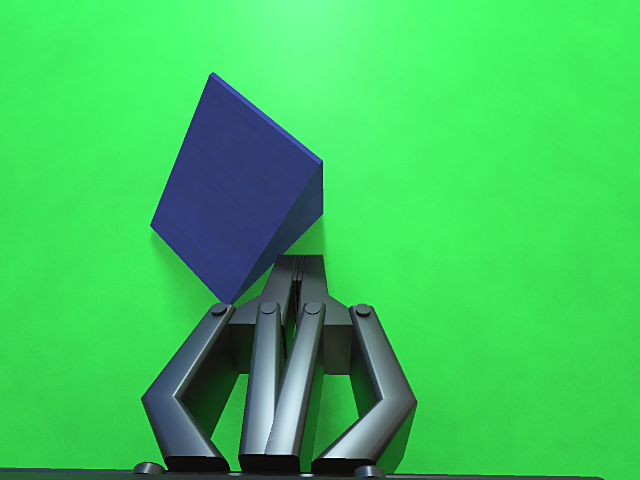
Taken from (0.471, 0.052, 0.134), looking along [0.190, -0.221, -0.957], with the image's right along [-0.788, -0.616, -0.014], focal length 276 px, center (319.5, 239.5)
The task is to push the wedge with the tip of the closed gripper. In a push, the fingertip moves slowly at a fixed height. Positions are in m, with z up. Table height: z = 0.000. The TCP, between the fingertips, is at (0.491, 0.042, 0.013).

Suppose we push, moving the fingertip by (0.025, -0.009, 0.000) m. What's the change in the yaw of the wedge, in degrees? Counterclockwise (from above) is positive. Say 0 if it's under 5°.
0
